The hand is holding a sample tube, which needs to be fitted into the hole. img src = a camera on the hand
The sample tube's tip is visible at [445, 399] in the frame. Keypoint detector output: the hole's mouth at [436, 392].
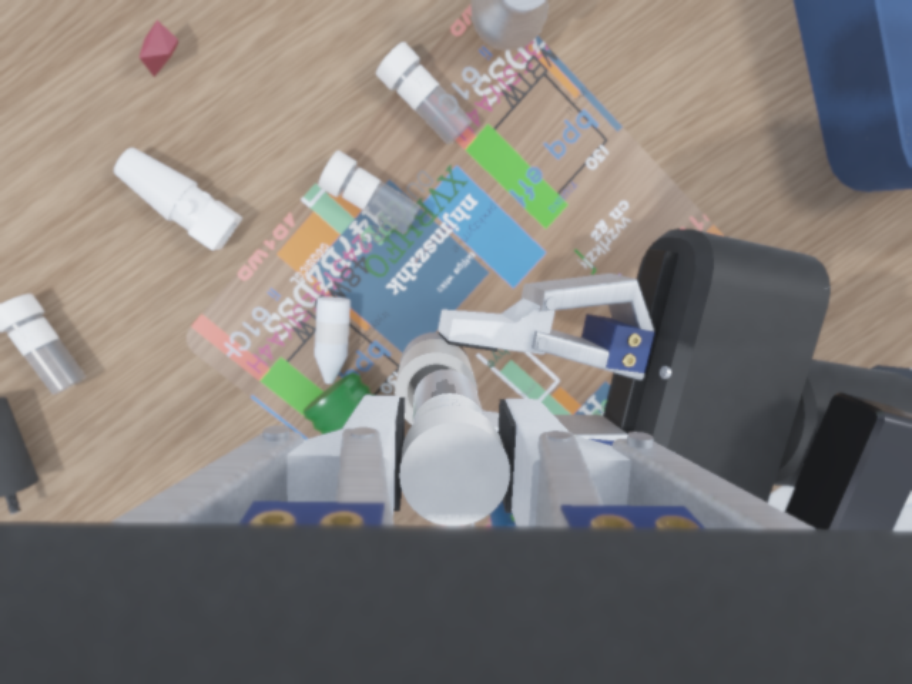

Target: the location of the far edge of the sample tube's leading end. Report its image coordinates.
[447, 426]
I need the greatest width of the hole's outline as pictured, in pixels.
58
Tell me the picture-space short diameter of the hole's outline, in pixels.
55
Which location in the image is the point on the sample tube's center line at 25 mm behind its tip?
[449, 427]
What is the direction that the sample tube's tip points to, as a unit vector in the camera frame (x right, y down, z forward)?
[-0.05, -0.19, 0.98]
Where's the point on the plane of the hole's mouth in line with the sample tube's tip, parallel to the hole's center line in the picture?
[443, 380]
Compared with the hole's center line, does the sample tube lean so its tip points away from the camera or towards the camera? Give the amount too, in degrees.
0°
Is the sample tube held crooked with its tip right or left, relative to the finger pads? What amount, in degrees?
0°
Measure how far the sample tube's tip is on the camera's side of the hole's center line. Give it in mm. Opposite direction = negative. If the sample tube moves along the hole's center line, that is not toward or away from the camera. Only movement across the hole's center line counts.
4.2
